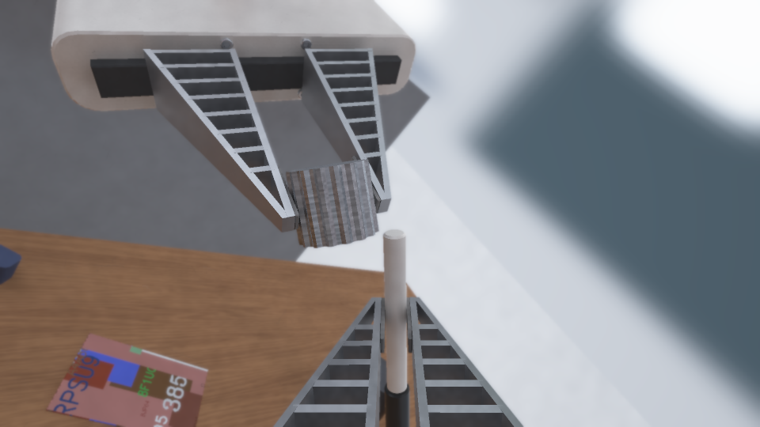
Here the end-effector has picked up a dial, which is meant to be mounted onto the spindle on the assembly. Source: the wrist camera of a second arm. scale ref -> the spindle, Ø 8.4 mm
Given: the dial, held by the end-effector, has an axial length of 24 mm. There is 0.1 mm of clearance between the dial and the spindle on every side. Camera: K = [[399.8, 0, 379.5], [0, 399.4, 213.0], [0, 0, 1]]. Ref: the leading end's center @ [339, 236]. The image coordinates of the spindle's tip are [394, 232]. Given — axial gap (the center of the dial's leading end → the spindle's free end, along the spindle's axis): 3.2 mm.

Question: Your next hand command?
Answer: Tilt the dial's back end 7° to the right and 10° nearer to the camera, pivoting on its leading end. Shift the dial 0.0191 m to the right and 0.0088 m further from the camera. Then push it straight on.
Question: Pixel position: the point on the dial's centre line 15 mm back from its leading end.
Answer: [331, 192]
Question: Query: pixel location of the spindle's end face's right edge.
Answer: [403, 232]
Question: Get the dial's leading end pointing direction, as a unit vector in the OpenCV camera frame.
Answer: [0.15, 0.97, 0.17]
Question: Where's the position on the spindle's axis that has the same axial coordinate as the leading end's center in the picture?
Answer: [394, 224]
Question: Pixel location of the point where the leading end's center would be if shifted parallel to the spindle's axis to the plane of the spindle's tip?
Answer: [339, 245]
